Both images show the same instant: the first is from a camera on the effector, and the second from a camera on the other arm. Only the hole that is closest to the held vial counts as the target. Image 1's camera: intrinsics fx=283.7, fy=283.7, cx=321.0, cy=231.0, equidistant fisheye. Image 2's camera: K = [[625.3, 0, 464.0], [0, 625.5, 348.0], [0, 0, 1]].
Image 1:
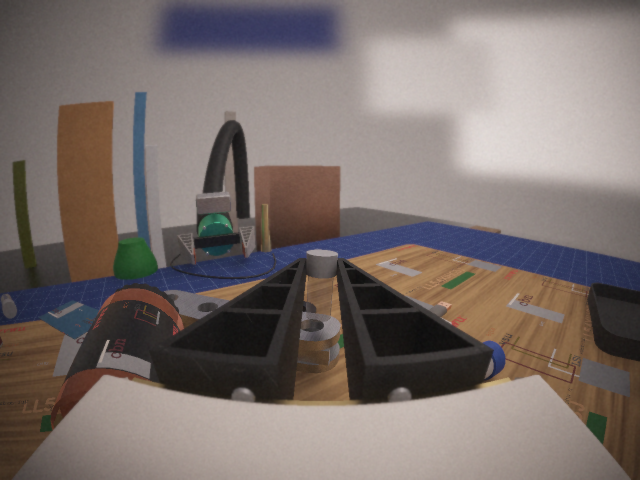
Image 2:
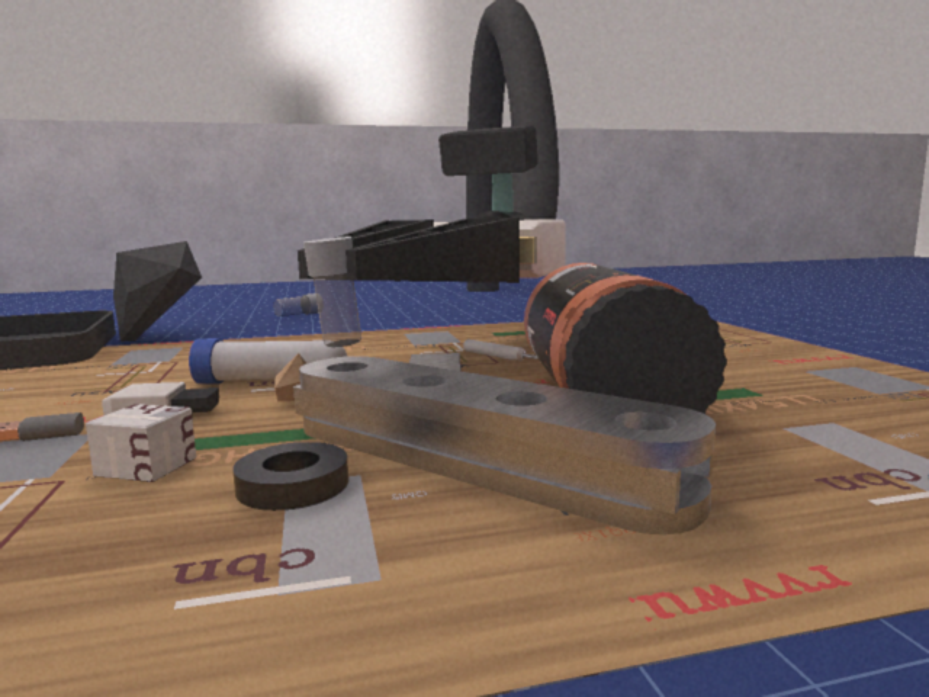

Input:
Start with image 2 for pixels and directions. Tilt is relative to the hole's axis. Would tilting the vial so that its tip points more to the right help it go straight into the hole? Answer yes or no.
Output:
no

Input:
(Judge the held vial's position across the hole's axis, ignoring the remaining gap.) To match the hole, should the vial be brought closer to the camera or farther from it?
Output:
Closer

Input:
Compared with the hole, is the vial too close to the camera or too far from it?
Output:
Too far

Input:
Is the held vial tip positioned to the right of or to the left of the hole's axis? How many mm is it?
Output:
Left, 1.1 mm
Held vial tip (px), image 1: [318, 317]
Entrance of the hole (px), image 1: [311, 325]
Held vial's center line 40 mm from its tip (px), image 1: [321, 258]
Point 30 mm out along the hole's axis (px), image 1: [310, 285]
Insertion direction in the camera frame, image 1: [0.00, 0.98, 0.20]
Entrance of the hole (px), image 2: [347, 366]
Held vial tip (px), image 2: [343, 343]
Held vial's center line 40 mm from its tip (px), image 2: [328, 248]
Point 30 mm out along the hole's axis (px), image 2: [343, 295]
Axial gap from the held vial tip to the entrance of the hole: 8.9 mm
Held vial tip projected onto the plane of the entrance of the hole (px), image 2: [344, 363]
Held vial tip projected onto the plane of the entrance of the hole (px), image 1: [318, 329]

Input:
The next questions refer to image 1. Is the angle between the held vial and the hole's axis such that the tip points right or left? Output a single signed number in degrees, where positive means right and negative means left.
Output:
-3

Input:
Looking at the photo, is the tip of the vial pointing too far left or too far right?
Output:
It's pointing too far left.
